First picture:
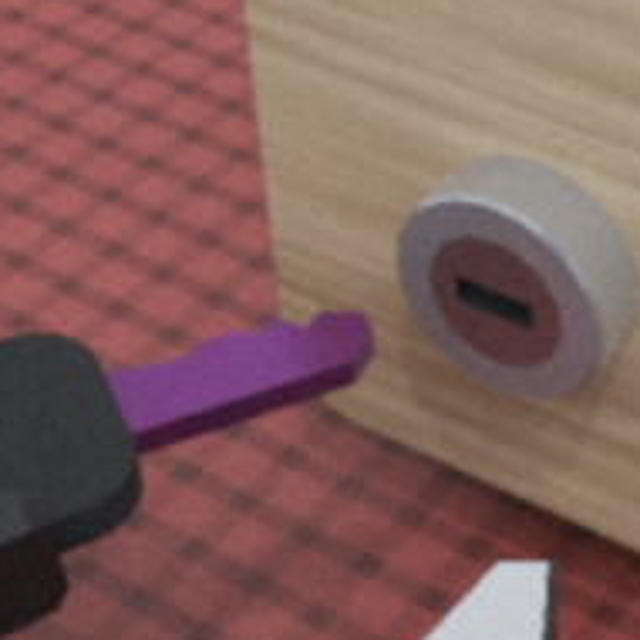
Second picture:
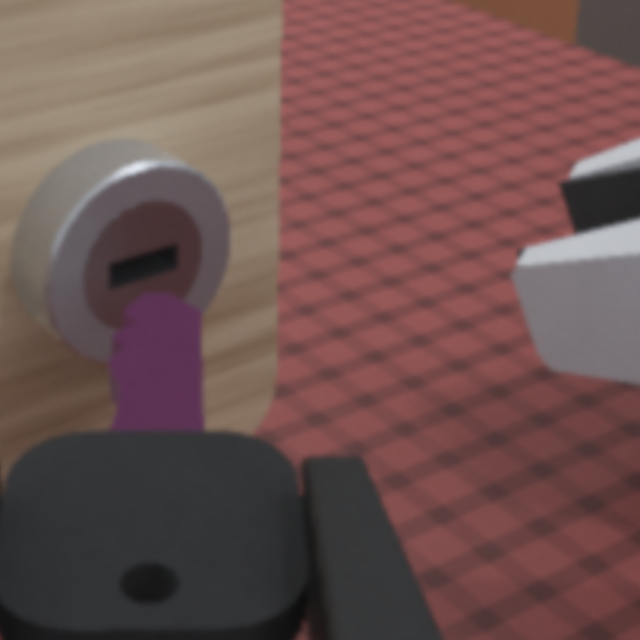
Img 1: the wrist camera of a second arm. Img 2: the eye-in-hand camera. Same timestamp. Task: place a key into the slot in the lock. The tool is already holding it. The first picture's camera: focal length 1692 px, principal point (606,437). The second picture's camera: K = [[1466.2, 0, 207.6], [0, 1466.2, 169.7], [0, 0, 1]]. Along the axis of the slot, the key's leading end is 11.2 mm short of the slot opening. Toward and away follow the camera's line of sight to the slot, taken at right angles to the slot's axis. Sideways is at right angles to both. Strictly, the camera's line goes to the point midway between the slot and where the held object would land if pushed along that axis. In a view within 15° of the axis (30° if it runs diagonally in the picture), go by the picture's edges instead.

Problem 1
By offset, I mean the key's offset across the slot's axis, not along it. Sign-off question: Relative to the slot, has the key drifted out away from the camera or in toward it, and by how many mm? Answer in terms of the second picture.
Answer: In toward the camera, 5 mm
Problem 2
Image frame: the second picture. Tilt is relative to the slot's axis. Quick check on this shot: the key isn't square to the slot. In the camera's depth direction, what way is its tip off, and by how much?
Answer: Away from the camera, 23.1°
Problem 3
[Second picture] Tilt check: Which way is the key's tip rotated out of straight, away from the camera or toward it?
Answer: The tip is rotated 23.1° away from the camera.
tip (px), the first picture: (369,332)
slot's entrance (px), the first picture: (495,303)
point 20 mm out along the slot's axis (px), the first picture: (363,438)
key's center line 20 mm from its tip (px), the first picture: (137,407)
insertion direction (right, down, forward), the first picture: [0.49, -0.60, 0.63]
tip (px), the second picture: (157,306)
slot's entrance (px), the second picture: (143,266)
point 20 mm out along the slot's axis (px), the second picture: (263,351)
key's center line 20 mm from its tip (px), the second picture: (153,438)
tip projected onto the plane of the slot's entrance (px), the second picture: (94,260)
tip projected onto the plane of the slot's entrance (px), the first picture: (442,262)
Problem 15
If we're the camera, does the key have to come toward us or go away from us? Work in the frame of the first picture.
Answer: toward us
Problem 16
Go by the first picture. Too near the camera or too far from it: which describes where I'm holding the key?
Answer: Too far from it.
